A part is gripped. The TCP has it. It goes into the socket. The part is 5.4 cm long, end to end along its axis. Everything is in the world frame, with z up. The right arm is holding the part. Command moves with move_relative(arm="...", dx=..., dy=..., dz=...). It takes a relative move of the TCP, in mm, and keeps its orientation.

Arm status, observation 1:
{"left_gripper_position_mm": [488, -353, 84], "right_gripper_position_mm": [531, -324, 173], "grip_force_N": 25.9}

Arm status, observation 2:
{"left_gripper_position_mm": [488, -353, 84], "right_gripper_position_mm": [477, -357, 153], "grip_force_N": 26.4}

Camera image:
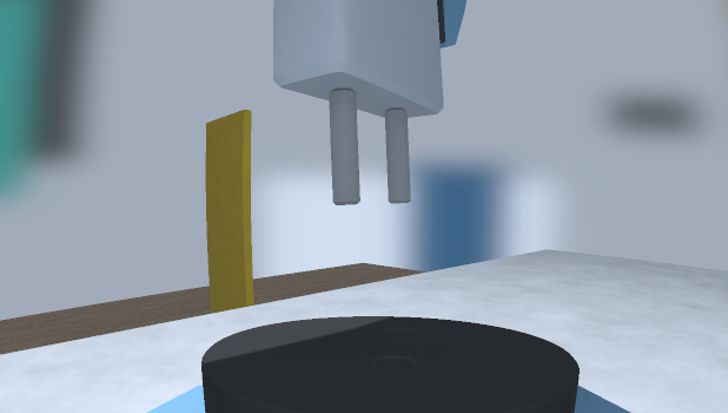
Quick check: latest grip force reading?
26.4 N
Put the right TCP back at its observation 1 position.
move_relative(arm="right", dx=54, dy=33, dz=20)
